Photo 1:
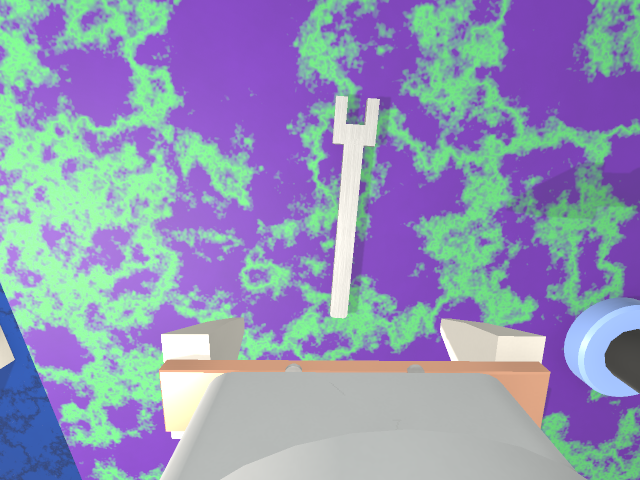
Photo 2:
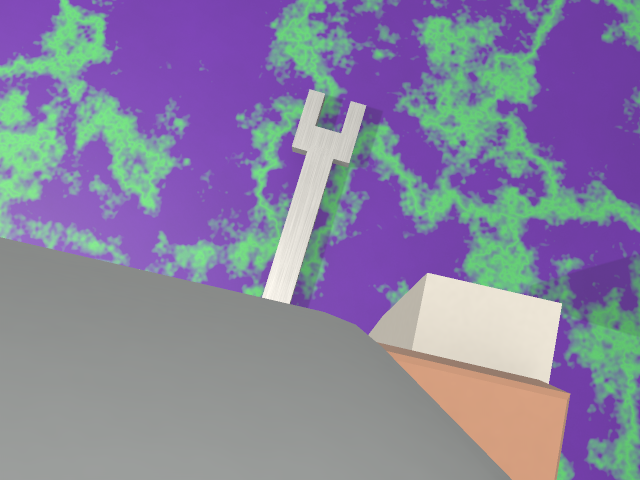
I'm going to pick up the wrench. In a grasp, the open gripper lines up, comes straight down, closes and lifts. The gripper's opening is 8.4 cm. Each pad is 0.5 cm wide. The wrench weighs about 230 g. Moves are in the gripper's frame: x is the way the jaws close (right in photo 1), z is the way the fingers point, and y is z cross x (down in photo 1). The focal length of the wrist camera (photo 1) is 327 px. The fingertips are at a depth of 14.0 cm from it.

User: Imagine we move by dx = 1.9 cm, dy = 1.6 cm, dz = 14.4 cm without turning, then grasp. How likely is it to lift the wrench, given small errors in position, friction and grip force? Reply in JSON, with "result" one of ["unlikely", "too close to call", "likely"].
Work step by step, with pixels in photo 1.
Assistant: Open fingertips: [304, 264] and [401, 264]
Their height above the table: 0.6 cm
Way in: clear.
The fingers overlap it by 0.3 cm from their tips.
Width at the pads: 1.4 cm
Once gripped, the pads press on it head-on.
Weight: about 230 g
Center of mass: [348, 204], 5.2 cm horizontally from the middle of where it's gripped
The pads can hold that.
Answer: {"result": "likely"}
